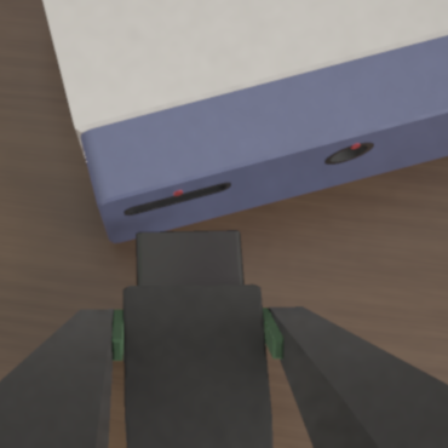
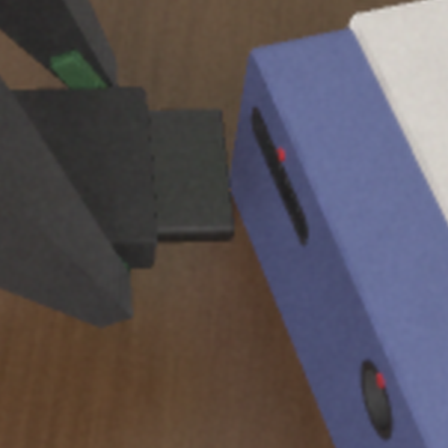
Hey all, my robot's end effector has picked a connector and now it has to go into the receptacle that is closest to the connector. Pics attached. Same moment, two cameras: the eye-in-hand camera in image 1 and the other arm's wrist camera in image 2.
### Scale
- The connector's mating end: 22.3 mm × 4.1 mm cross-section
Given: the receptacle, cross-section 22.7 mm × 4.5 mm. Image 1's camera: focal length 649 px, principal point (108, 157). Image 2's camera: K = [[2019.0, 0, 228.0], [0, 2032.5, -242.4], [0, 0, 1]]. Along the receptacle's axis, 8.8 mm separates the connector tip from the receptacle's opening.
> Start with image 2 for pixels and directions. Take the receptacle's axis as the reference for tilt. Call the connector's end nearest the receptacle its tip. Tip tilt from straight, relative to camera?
8° toward the camera.
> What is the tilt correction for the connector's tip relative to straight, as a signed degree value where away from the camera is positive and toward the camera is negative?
+8°
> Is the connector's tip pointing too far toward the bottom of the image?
Yes
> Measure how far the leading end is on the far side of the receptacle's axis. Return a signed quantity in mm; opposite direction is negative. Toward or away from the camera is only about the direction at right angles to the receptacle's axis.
-2
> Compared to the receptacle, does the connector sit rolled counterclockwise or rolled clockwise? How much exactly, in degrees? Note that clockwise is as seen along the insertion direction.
2° clockwise
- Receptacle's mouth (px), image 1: (177, 199)
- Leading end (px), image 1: (187, 233)
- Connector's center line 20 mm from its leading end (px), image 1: (192, 329)
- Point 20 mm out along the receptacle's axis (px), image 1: (203, 285)
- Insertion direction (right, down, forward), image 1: [-0.24, -0.90, 0.37]
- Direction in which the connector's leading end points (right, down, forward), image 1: [-0.01, -0.94, 0.35]
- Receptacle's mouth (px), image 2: (279, 174)
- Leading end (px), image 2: (226, 173)
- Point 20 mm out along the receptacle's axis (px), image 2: (156, 202)
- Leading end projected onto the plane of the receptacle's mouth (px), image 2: (280, 160)
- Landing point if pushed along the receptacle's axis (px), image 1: (176, 195)
